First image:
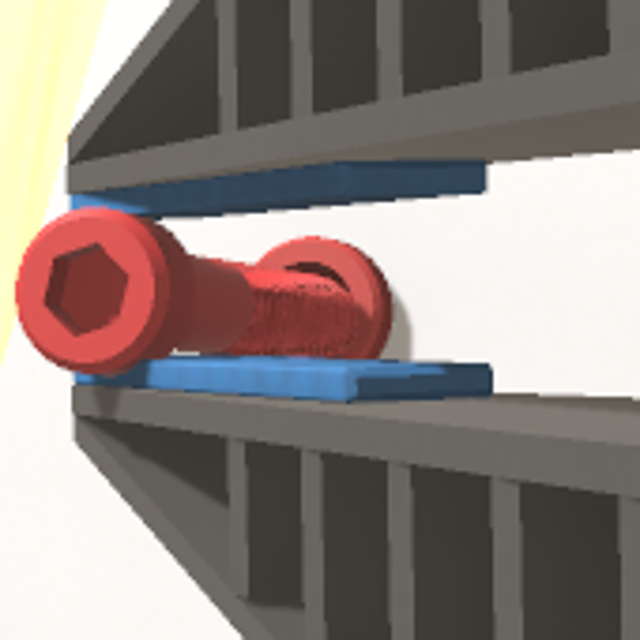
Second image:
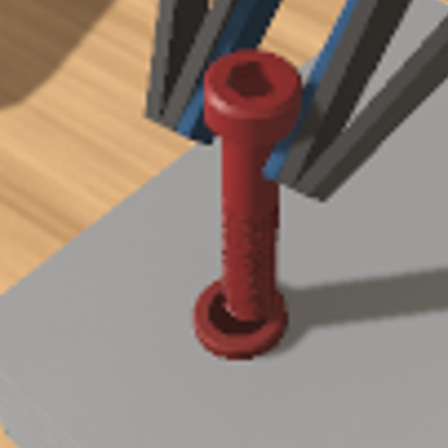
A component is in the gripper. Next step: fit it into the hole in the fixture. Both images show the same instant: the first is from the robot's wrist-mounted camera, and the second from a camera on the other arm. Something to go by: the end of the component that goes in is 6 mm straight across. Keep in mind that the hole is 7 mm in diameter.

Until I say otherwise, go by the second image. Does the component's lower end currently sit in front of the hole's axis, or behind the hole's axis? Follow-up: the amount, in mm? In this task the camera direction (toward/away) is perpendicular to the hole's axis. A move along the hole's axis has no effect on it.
behind, 0.6 mm
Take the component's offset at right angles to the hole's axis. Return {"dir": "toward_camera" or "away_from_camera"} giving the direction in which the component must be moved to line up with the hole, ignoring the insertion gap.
{"dir": "toward_camera"}
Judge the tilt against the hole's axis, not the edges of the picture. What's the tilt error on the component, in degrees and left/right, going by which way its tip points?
5.2° left
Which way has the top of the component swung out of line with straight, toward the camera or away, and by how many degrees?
Away from the camera, 1.7°
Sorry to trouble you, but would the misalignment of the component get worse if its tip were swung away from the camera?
No
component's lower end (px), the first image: (316, 320)
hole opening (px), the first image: (304, 312)
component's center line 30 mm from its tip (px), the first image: (122, 294)
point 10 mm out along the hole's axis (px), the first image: (235, 296)
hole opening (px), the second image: (239, 310)
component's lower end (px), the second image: (249, 300)
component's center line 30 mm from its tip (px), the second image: (252, 114)
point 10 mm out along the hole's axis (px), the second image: (231, 258)
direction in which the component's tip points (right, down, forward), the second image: [-0.06, 0.61, 0.79]
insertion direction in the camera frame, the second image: [0.02, 0.57, 0.82]
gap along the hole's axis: 0.8 mm
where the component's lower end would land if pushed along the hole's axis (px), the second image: (250, 304)
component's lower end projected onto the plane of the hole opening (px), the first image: (322, 321)
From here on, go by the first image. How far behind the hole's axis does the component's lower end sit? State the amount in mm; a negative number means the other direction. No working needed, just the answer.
-1.4
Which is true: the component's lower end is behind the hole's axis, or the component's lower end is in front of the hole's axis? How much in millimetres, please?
in front, 1.4 mm
